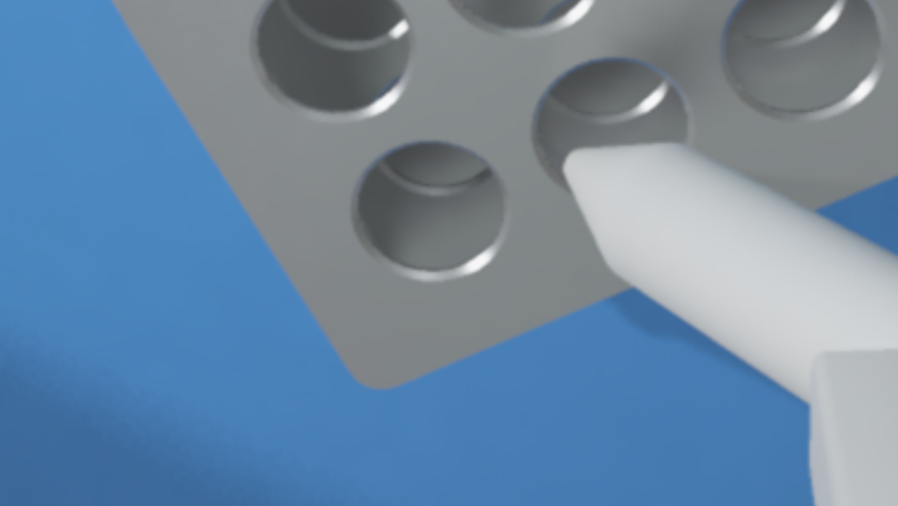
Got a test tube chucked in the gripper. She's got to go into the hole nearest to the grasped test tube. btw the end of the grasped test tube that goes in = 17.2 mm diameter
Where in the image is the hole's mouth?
[613, 131]
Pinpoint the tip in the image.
[577, 164]
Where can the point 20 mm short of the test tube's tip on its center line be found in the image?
[682, 227]
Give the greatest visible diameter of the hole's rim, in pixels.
151
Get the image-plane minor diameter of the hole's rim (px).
133
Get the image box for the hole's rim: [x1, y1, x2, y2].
[537, 63, 688, 197]
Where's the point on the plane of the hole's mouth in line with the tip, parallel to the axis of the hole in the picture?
[575, 143]
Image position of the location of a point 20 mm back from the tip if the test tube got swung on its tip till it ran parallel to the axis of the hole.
[585, 255]
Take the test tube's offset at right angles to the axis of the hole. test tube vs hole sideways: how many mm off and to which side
5 mm, left
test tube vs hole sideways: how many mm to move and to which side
5 mm, right
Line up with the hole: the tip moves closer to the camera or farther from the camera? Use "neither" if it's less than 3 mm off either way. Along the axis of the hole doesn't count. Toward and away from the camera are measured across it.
neither
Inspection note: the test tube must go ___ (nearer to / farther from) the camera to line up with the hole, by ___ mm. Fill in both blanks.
Nearer to, 1 mm
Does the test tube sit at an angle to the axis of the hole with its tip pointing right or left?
Left
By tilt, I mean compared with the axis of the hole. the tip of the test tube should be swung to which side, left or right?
right
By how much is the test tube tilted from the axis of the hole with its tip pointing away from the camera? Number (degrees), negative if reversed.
0
